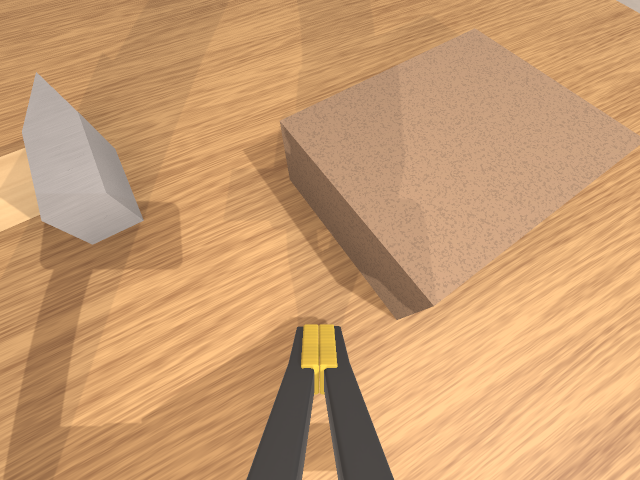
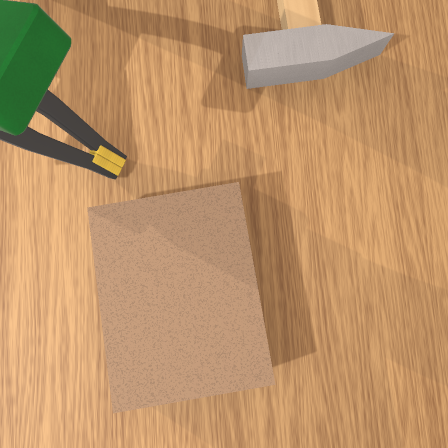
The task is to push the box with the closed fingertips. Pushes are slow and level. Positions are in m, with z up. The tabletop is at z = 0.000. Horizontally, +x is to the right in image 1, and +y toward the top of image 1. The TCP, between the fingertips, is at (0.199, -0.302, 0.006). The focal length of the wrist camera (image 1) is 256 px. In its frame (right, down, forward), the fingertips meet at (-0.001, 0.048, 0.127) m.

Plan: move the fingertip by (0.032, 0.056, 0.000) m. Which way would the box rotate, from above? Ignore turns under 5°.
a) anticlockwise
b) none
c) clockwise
b
